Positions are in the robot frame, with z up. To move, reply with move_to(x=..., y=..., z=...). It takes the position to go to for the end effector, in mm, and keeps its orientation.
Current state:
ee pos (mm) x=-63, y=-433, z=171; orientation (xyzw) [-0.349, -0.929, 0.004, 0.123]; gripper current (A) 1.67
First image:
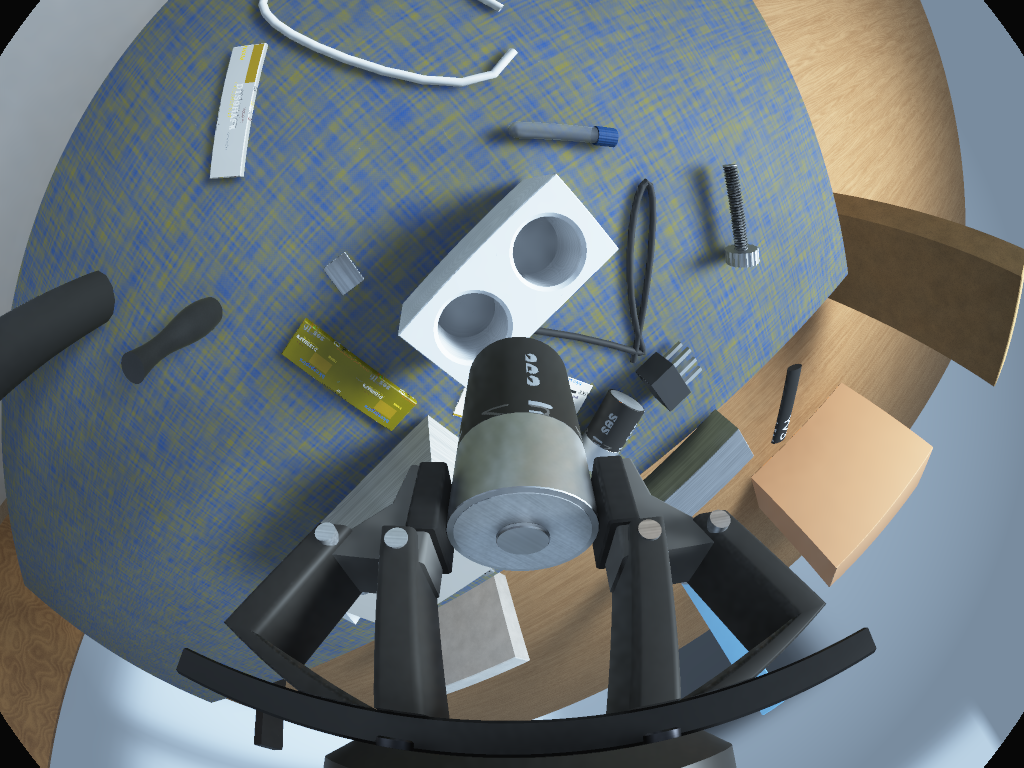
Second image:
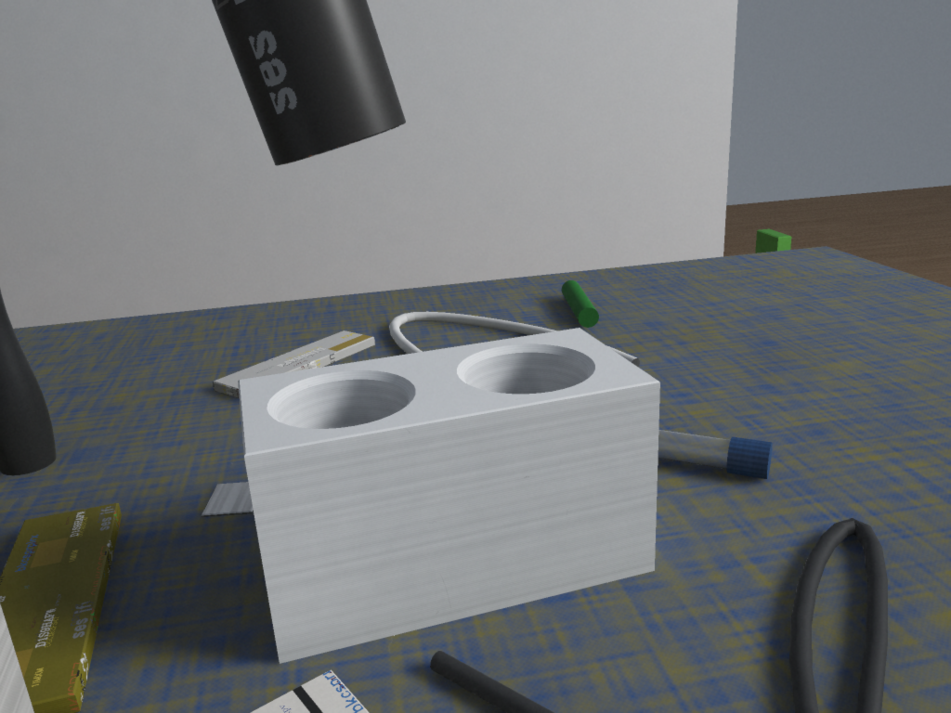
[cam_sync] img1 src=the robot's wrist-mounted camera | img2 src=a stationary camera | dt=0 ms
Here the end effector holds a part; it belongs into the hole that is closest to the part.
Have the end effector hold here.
move_to(x=-63, y=-433, z=171)
